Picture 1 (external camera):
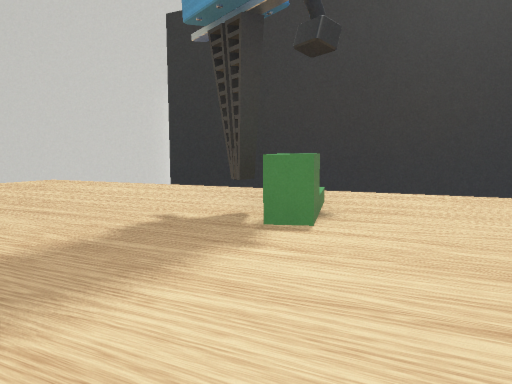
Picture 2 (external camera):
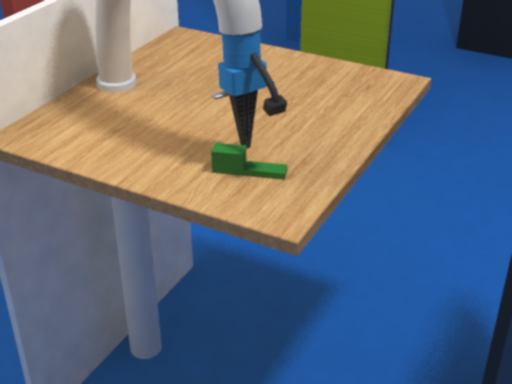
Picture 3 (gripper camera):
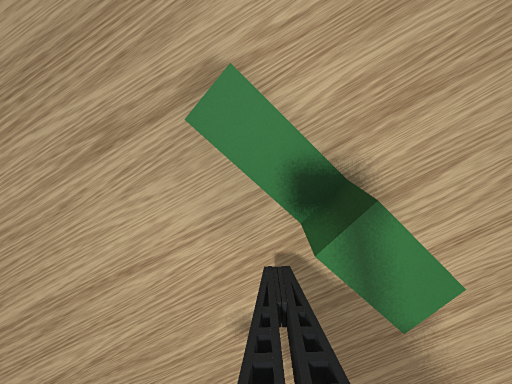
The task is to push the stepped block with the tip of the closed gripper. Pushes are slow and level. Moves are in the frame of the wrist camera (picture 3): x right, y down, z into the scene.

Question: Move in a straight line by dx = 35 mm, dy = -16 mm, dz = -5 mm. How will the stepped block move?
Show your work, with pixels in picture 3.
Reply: The push goes from [276, 277] to [348, 248].
In picture 3, it goes mostly right.
The center of mass is at [339, 218]. Projected to the push's height, it's at [345, 225].
The push's line passes below the center of mass.
Pushing right, below the center of mass, turns it counterclockwise.
Answer: It slides, and turns counterclockwise by about 15° (seen from above).

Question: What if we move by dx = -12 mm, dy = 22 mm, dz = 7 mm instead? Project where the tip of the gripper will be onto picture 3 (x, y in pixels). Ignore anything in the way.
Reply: [254, 312]

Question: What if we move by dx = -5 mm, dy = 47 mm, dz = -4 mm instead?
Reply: [266, 372]
